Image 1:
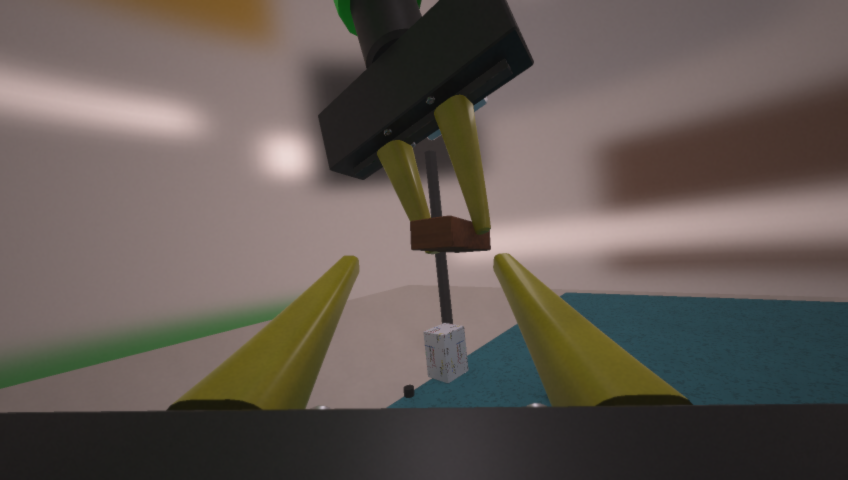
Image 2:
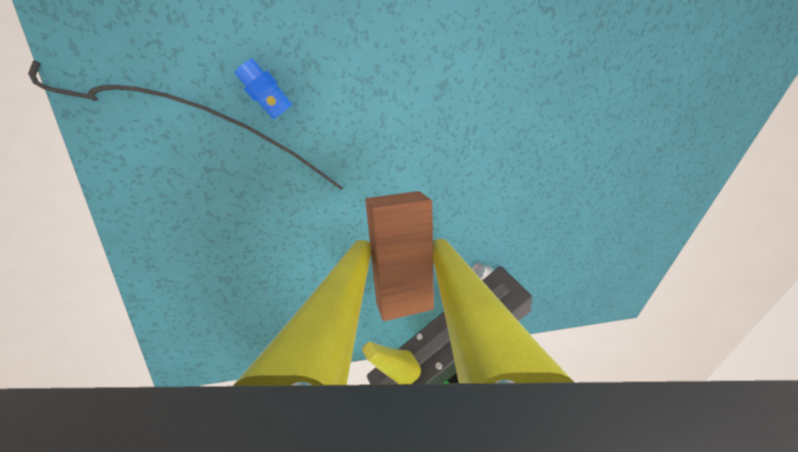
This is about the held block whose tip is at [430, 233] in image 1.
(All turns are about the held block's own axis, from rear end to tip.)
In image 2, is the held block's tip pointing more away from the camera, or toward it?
Away
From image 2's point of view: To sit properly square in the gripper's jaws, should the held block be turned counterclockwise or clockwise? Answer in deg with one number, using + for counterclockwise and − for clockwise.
-16
